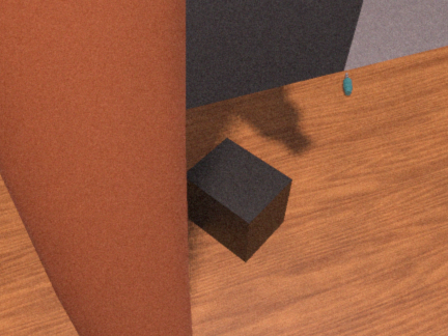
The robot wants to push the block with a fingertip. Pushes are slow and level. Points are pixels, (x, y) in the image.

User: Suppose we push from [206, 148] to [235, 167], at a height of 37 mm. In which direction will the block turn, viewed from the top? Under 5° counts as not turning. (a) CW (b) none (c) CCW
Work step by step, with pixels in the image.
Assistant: In the image, it goes mostly right.
The center of mass is at [236, 200].
The push's line passes above the center of mass.
Pushing right, above the center of mass, turns it clockwise.
Answer: a
